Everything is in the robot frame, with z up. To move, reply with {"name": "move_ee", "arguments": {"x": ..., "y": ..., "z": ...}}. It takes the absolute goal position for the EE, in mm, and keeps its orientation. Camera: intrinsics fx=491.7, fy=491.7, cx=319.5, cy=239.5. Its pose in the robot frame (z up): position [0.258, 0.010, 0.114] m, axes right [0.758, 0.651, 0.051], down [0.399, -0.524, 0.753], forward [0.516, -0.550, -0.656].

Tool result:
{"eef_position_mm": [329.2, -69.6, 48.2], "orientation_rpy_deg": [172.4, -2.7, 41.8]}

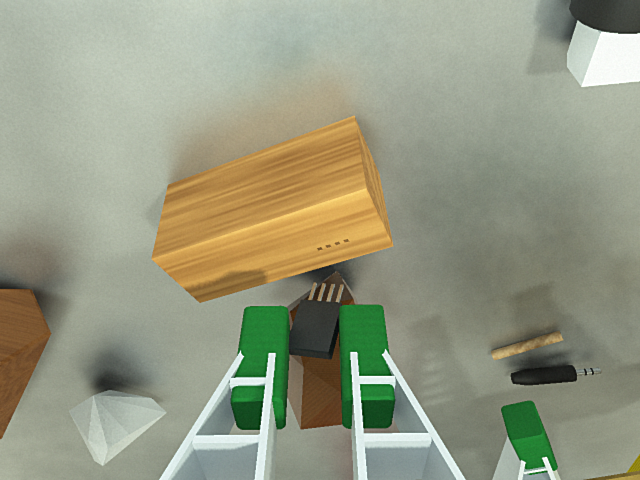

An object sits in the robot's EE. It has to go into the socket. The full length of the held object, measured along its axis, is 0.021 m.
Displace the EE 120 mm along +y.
{"name": "move_ee", "arguments": {"x": 329.2, "y": 50.4, "z": 48.2}}
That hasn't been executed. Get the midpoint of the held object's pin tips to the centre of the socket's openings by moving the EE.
{"name": "move_ee", "arguments": {"x": 325.2, "y": -62.7, "z": 41.1}}
